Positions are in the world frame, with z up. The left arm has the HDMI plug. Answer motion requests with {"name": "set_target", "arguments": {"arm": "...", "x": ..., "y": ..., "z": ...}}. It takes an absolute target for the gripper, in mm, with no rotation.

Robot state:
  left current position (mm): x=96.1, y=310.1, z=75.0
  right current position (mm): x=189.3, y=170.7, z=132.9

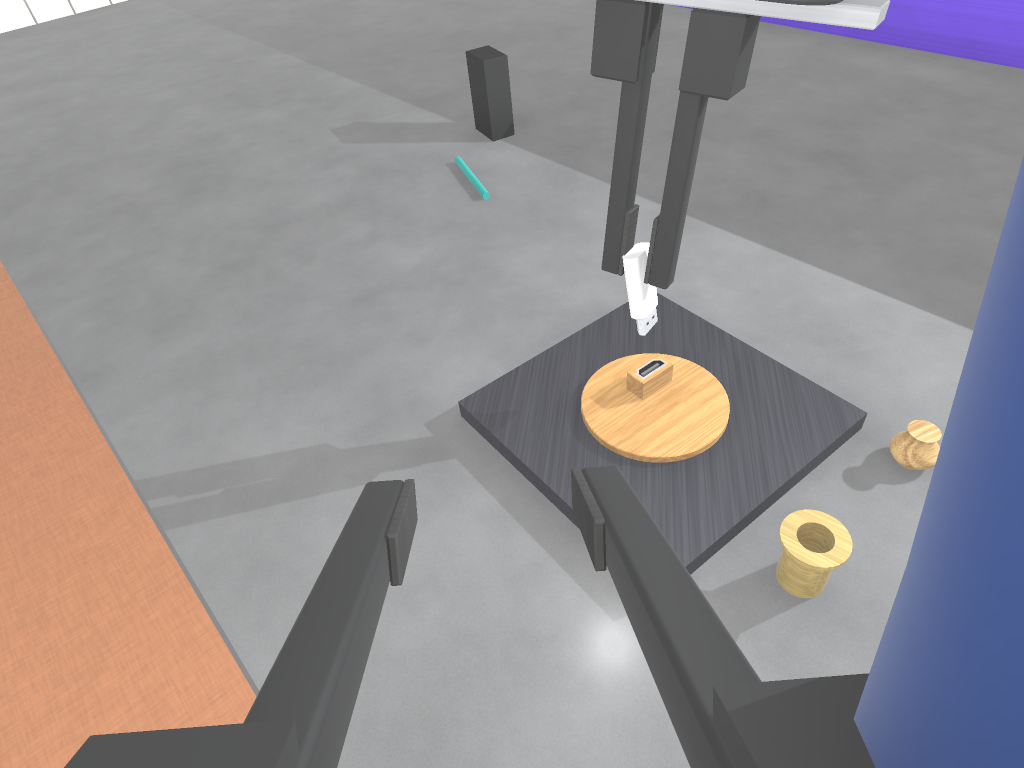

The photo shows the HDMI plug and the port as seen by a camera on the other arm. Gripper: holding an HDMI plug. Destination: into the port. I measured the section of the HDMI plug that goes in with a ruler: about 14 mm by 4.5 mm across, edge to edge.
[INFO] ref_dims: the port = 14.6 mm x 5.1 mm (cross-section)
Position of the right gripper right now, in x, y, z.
x=189.3, y=170.7, z=132.9
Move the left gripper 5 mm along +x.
{"name": "set_target", "arguments": {"arm": "left", "x": 101.1, "y": 310.1, "z": 75.0}}
